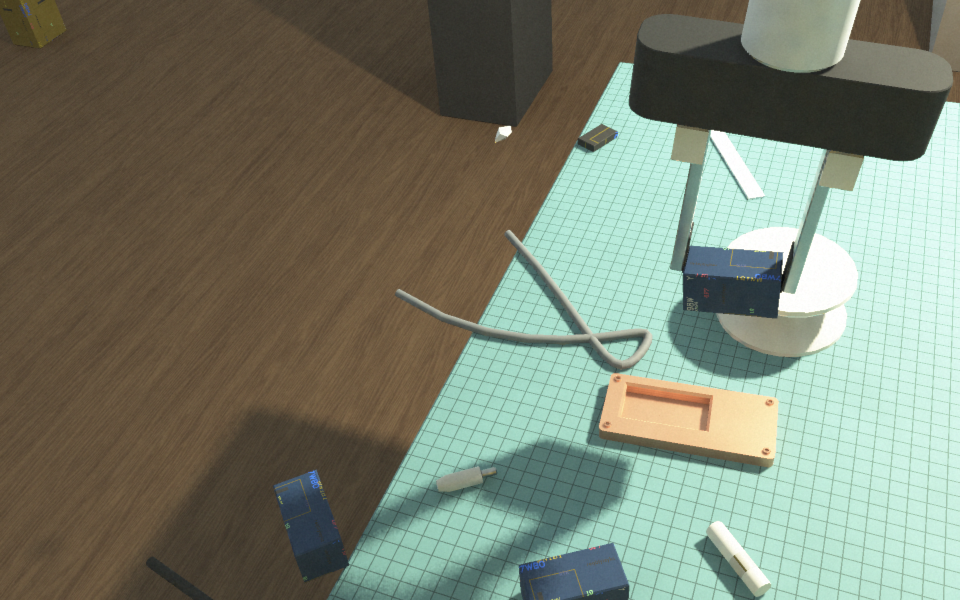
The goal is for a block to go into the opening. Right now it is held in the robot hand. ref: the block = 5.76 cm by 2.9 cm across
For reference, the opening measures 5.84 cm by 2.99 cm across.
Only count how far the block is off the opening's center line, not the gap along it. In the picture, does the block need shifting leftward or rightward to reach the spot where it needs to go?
It needs shifting leftward.
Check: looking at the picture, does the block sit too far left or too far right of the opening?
Too far right
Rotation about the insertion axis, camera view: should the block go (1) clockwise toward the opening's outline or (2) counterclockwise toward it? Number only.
2
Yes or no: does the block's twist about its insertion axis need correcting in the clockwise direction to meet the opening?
No
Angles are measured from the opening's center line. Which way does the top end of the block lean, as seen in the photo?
Left
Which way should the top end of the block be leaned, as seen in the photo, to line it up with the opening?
Right
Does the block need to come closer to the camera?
Yes.
